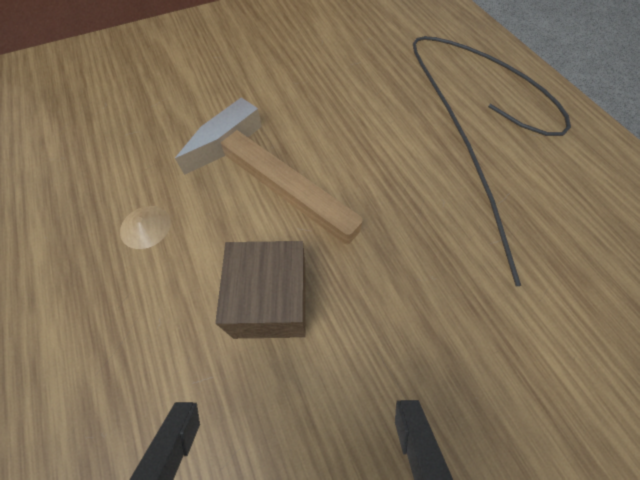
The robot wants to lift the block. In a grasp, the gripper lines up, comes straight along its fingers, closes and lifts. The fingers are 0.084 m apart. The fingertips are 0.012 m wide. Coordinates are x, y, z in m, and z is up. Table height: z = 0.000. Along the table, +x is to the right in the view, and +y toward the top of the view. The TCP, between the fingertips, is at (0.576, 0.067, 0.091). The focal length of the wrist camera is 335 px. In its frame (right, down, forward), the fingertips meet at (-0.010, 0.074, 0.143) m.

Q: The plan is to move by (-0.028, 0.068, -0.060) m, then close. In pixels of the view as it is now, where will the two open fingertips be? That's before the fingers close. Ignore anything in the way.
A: (202, 300) and (326, 299)

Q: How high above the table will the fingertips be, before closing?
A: 0.031 m

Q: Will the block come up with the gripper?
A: Yes.

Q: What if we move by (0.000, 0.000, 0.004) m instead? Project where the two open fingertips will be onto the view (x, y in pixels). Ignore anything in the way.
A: (196, 413) and (397, 411)

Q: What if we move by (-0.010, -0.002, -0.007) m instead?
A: (180, 418) and (369, 416)
